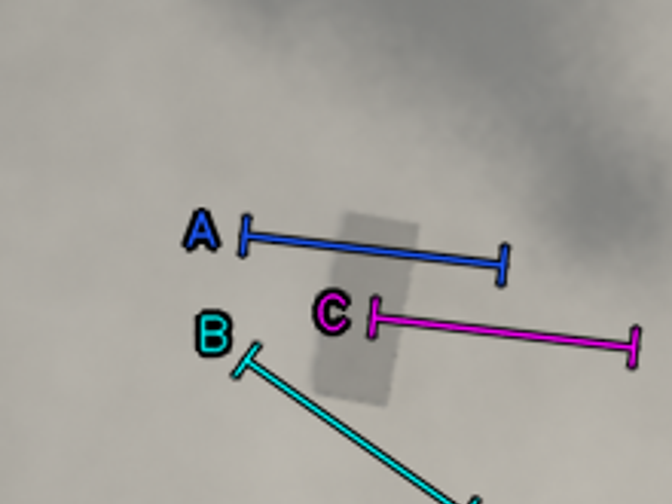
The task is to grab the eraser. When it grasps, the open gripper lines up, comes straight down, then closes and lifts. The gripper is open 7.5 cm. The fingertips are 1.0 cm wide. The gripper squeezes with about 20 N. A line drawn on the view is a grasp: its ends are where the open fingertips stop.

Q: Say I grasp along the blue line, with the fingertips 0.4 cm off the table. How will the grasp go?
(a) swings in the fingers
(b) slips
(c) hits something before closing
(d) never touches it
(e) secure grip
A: e
